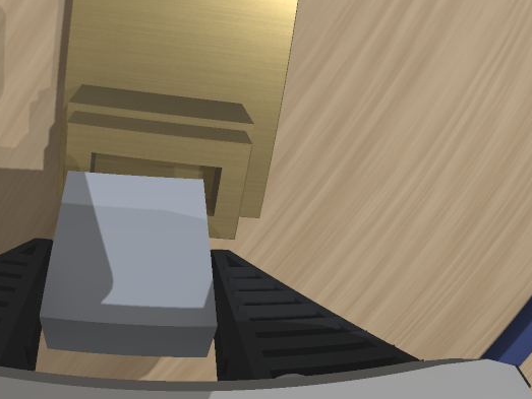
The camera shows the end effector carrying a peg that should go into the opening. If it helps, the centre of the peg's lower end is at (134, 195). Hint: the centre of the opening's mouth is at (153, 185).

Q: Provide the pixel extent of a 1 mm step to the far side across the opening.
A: 3.8

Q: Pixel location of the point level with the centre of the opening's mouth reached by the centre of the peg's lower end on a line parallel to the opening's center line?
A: (135, 190)

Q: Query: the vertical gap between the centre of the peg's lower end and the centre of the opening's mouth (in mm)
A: 2.9 mm

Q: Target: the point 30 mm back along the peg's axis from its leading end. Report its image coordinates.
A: (129, 304)

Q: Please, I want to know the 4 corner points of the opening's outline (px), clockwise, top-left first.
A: (91, 152), (222, 167), (213, 216), (87, 202)

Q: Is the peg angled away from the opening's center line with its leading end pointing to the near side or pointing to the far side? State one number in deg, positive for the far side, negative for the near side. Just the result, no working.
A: -20.6

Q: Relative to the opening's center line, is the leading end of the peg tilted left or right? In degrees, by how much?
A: left, 2.3°

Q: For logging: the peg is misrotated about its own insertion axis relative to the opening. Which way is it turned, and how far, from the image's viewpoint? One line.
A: counterclockwise 2.3 degrees

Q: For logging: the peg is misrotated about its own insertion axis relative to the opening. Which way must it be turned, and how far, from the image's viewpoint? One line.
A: clockwise 2.3 degrees

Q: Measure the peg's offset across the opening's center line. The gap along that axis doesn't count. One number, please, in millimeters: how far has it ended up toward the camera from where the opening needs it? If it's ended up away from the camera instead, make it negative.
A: -1.7 mm

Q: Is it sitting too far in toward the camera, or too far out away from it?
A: Too far out away from it
